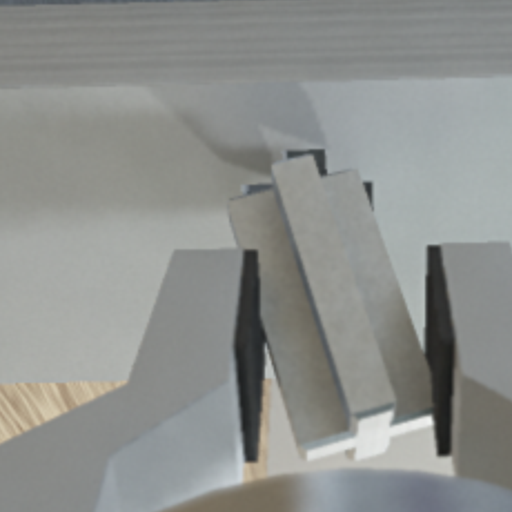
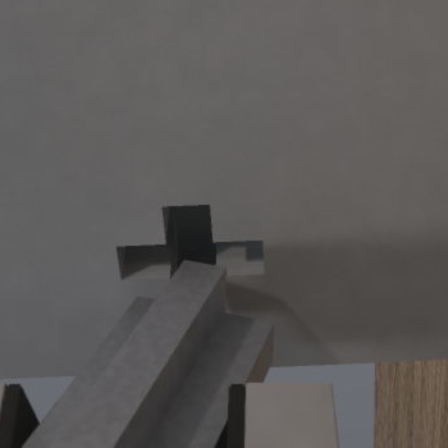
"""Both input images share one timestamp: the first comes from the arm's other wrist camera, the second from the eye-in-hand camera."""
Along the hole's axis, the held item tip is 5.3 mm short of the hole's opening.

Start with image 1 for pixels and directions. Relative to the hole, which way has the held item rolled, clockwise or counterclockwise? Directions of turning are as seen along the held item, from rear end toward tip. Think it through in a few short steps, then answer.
Across its tip, its midline runs from (232, 205) to (350, 176)
Matched to the hole, that would run from (232, 206) to (350, 175)
So it's rolled about 2° clockwise
So: Clockwise
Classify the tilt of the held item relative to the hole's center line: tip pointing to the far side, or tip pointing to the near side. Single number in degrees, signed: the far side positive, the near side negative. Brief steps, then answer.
If it were straight, the held item would be seen about 45° from end-on
It's seen about 61° from end-on
Its rear end leans 61 - 45 = 16° to the far side, so its tip points to the near side
So: -16
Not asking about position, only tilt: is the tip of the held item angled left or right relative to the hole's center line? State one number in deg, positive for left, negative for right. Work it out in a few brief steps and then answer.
Tip at (291, 190)
30 mm back along its center line: (352, 376)
If it were straight, that would be at (282, 355)
The difference has a component of 72.3 px right
At about 7.61 px/mm, that's 72.3 / 7.61 = 9.5 mm
Its rear end leans asin(9.5 / 30) = 18° that way, so its tip points left
So: 18
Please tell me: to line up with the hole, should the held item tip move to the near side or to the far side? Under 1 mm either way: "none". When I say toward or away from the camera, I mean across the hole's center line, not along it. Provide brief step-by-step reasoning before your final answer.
Image 1: tip at (291, 190), hole at (308, 198)
Image 2: tip at (206, 325), hole at (191, 260)
Let g be the gap along the axis, d the offset away from image 1's camera, and s the offset to the right in image 1
s ≈ -2.5 mm
In image 1 it looks -1.0 mm out along the axis: 0.71 g + 0.71 d + 0.01 s = -1.0
In image 2 it looks 8.3 mm out along the axis: 0.71 g - 0.7 d = 8.3
Solving: g = 5.2 mm, d = -6.6 mm
So: Far side
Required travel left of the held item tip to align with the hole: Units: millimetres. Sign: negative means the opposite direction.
-2.5
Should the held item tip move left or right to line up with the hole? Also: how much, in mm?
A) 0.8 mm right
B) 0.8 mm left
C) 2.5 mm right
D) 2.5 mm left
C
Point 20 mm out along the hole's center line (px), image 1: (303, 298)
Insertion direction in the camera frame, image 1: [-0.01, -0.76, 0.65]
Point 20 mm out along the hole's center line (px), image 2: (183, 385)
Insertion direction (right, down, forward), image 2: [-0.03, -0.49, 0.87]
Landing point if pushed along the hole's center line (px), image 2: (207, 295)
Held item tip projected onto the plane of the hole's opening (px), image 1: (293, 165)
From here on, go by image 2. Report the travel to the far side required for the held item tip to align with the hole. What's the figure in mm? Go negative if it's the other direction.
-6.6
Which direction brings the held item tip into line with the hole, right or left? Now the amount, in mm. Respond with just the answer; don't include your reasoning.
2.4 mm left
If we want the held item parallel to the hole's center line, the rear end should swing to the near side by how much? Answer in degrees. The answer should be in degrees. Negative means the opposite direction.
-15
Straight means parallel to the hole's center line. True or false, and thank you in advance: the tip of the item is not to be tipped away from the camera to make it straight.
True
